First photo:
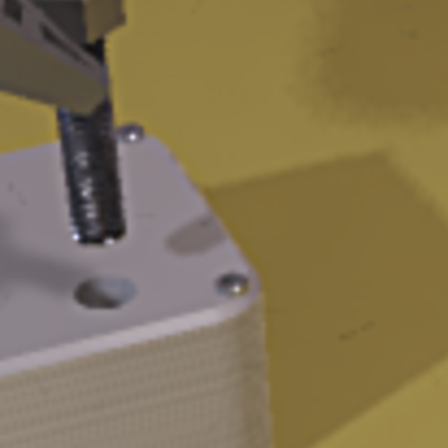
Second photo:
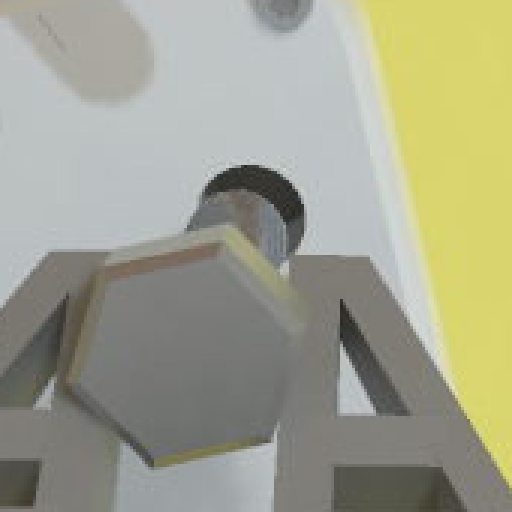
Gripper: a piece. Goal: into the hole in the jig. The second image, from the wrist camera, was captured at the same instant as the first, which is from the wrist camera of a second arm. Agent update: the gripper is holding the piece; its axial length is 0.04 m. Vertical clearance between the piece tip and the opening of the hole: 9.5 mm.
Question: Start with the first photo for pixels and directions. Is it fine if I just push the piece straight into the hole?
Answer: Yes. It's lined up and straight, so slide it straight in.
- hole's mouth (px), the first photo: [105, 292]
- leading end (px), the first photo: [99, 234]
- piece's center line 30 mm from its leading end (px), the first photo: [76, 41]
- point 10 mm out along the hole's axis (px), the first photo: [98, 232]
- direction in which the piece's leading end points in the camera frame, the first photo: [0.10, 0.79, 0.60]
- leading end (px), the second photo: [237, 238]
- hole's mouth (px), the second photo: [249, 219]
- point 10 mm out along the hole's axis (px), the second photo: [240, 241]
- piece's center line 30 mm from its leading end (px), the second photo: [201, 322]
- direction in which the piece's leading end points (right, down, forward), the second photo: [-0.04, -0.11, 0.99]
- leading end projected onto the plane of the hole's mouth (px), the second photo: [246, 217]
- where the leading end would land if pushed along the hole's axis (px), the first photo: [106, 291]
